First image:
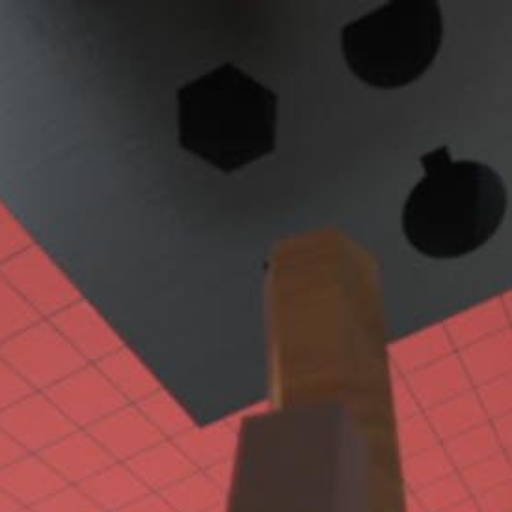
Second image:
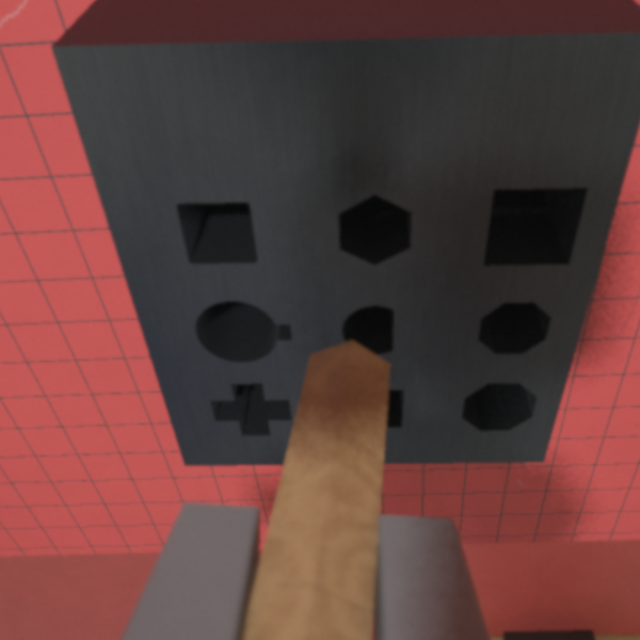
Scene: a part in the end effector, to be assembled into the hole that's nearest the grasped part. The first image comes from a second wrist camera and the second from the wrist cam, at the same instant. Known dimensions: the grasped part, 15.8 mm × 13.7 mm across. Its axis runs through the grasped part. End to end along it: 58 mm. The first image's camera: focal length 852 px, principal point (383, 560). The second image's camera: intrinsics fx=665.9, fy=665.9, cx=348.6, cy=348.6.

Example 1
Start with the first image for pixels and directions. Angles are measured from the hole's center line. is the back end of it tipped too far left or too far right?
left
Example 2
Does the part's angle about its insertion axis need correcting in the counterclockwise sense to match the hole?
Yes.
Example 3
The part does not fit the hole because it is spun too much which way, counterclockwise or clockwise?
clockwise
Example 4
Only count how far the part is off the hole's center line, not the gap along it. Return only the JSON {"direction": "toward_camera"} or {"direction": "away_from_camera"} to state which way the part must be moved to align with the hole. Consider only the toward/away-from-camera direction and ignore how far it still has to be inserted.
{"direction": "toward_camera"}
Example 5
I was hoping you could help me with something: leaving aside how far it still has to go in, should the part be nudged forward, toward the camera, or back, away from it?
forward
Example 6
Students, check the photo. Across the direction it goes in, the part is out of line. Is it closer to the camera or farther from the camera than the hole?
Farther
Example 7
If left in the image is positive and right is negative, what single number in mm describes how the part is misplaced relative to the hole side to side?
-8 mm
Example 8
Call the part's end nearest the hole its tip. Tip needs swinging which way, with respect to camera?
Away from the camera.
